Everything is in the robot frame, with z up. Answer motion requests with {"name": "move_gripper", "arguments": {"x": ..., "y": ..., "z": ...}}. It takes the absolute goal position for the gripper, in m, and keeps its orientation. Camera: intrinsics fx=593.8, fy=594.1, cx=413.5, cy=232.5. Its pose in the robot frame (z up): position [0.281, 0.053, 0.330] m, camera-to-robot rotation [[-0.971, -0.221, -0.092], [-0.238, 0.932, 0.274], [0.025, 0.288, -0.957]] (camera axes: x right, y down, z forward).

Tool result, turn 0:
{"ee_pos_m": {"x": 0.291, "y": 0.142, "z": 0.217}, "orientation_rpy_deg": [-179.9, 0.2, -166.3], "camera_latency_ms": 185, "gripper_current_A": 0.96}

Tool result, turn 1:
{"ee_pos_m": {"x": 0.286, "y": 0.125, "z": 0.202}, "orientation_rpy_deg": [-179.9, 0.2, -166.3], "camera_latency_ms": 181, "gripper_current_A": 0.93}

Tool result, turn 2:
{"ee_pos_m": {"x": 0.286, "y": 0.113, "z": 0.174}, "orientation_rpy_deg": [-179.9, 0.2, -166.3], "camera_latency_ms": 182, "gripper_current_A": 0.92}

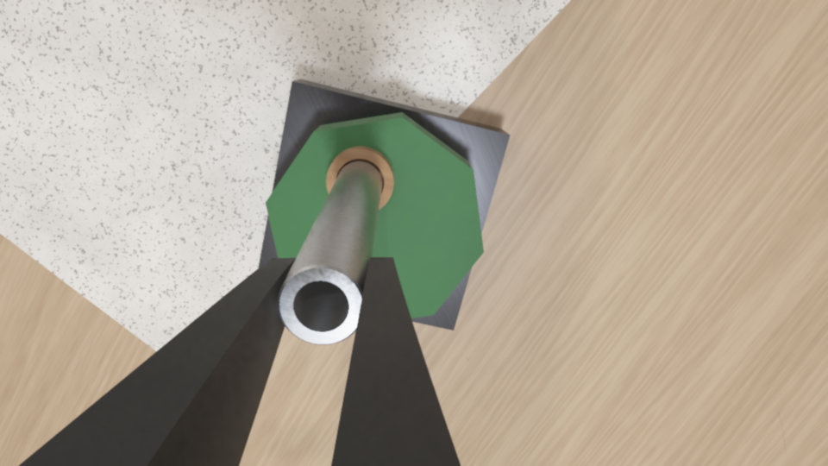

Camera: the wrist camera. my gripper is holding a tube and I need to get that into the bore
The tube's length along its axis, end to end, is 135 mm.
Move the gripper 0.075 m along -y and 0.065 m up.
{"name": "move_gripper", "arguments": {"x": 0.286, "y": 0.038, "z": 0.239}}

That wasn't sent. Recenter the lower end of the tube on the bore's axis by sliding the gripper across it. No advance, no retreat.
{"name": "move_gripper", "arguments": {"x": 0.286, "y": 0.113, "z": 0.174}}
